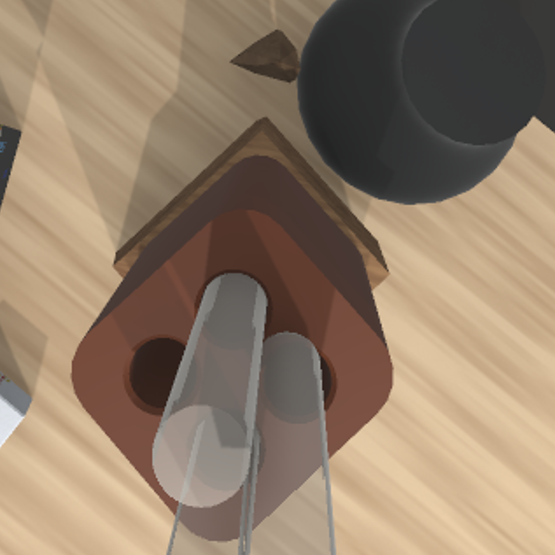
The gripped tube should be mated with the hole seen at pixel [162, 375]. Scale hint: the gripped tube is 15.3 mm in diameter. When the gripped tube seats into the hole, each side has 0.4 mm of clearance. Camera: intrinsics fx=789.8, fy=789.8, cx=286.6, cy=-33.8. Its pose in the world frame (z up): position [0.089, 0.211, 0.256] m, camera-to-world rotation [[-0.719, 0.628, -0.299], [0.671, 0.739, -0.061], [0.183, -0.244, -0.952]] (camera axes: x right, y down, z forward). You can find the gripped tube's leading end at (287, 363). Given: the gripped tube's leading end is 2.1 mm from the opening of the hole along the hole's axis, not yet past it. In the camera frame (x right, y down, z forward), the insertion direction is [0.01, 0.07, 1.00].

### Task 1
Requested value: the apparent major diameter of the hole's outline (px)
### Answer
71 px

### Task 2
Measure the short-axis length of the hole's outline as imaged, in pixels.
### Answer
68 px

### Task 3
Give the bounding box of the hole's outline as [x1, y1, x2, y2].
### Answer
[128, 339, 196, 410]

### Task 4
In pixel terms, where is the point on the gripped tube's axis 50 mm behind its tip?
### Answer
(287, 512)

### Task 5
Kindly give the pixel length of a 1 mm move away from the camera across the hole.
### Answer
4.4

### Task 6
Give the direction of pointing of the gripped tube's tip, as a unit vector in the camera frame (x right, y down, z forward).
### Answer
[0.00, 0.00, 1.00]

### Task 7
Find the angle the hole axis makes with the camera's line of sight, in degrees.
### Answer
25°

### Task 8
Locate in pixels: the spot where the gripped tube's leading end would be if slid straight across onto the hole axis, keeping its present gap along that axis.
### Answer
(160, 379)

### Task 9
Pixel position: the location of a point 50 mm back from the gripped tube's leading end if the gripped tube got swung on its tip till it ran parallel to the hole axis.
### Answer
(283, 491)

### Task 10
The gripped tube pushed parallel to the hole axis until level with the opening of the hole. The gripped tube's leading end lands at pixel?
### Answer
(287, 359)

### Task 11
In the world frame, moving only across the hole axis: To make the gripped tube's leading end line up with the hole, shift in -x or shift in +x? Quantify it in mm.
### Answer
+x, 23.3 mm

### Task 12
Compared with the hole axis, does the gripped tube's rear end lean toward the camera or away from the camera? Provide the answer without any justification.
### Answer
Away

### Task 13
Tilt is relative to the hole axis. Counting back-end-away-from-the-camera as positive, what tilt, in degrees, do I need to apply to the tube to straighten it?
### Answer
-4 degrees

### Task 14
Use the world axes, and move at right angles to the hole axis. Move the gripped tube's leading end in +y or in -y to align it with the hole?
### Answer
-y

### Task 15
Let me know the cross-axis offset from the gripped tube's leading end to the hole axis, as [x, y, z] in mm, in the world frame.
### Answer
[23.3, -16.8, -6.4]

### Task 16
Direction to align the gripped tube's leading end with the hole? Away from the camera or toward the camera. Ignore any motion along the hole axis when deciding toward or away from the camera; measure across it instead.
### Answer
Away

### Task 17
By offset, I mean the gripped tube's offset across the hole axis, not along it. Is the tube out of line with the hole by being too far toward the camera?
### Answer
Yes

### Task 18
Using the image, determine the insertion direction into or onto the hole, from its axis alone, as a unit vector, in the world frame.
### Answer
[-0.26, 0.00, -0.96]

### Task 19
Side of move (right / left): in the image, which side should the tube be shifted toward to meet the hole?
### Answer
Left

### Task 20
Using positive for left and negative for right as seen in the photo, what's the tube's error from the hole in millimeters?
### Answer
-27.8 mm
